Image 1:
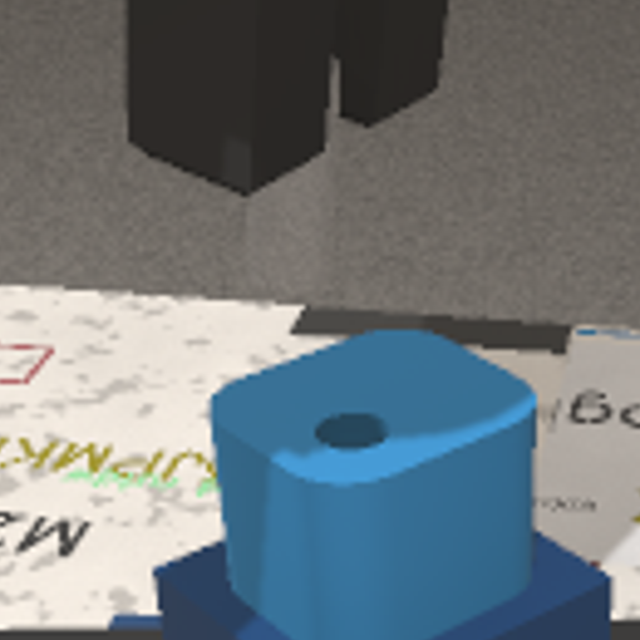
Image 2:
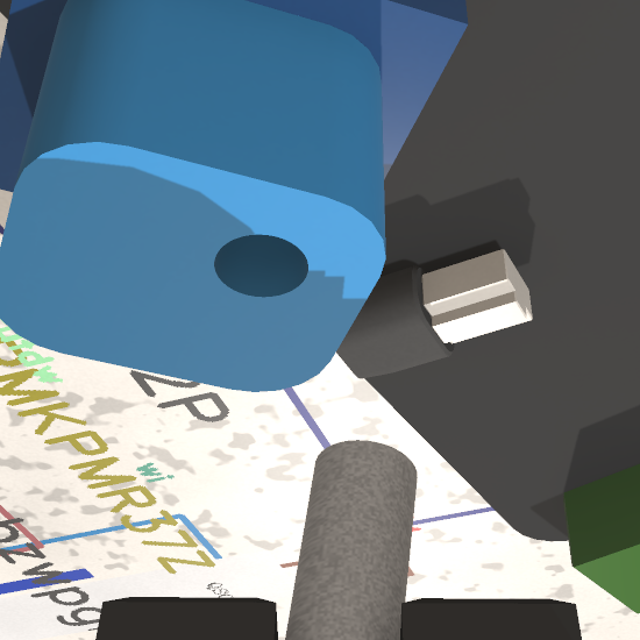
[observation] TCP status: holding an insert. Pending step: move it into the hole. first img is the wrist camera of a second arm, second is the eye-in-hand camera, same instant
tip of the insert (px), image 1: (289, 278)
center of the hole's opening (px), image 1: (352, 431)
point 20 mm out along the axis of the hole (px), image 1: (343, 277)
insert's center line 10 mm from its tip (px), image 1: (292, 186)
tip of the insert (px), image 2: (365, 471)
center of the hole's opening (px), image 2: (261, 266)
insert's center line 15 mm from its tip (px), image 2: (344, 630)
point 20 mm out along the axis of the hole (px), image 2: (250, 434)
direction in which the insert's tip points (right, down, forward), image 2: [0.13, -0.68, 0.72]
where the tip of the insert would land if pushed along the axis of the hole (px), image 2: (364, 266)
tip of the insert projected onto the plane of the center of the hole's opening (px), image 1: (305, 467)

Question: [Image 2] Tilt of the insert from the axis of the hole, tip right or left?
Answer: right

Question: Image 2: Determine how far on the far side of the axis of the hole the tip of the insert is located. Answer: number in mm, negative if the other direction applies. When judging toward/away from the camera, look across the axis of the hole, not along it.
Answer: -0.4

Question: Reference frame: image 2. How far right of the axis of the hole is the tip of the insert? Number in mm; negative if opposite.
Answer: 10.3

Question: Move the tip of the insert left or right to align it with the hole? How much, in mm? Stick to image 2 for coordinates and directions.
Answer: left, 10.3 mm

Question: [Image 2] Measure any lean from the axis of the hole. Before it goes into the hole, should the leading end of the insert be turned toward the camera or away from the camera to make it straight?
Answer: toward

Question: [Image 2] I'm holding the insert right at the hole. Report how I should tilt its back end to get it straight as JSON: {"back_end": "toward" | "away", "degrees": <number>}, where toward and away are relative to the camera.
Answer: {"back_end": "away", "degrees": 3}
